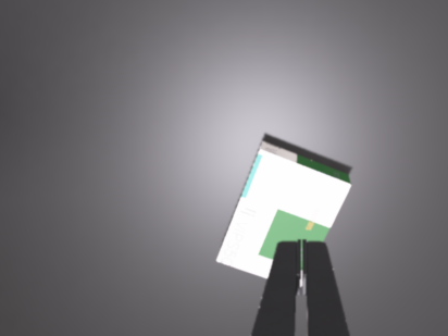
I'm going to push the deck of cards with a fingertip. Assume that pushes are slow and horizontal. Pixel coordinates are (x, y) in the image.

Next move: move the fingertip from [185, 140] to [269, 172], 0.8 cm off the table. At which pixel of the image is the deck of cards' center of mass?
[281, 218]

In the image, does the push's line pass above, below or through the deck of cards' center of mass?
Above it

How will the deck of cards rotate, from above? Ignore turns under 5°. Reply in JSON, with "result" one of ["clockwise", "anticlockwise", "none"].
{"result": "clockwise"}
